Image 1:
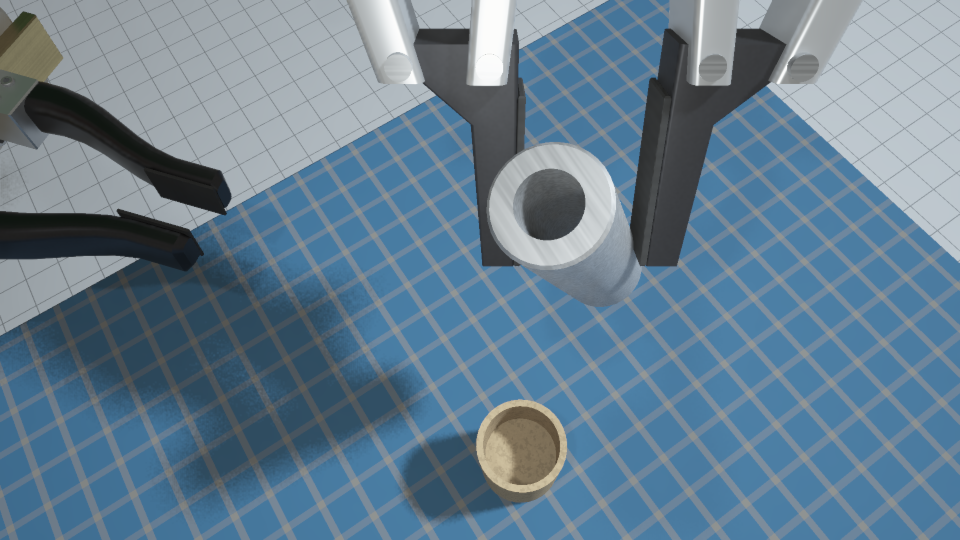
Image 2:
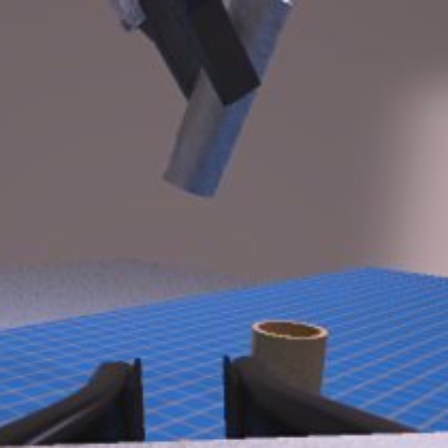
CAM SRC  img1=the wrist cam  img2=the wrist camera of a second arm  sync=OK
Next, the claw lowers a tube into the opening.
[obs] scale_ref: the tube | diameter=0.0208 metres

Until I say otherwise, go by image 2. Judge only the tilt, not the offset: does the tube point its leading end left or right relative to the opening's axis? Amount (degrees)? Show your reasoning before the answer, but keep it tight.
Leading end at [187, 185]
50 mm back along its center line: [242, 46]
If it were straight, that would be at [195, 38]
The difference has a component of 48.2 px right
At about 2.92 px/mm, that's 48.2 / 2.92 = 16.5 mm
Its back end leans asin(16.5 / 50) = 19° that way, so its leading end points left
=> Left, 19°

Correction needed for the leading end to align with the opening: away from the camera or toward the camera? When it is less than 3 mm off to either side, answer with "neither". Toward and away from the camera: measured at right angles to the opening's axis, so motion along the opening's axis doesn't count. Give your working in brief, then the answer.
Leading end at [187, 185], opening at [289, 329]
Gap along the axis ≈ 49.9 mm
Pushed straight in, it lands at [180, 317]
Its miss has a component of 3.2 px away from the camera
Scale that way ≈ 0.58 px/mm
Offset = 3.2 / 0.58 = 5.5 mm
=> Toward

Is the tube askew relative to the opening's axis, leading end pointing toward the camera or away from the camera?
Away
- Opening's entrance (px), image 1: [521, 444]
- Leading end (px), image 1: [599, 266]
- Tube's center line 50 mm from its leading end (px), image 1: [567, 226]
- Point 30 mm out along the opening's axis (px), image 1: [523, 426]
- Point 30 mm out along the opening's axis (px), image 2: [297, 248]
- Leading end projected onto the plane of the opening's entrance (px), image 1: [580, 329]
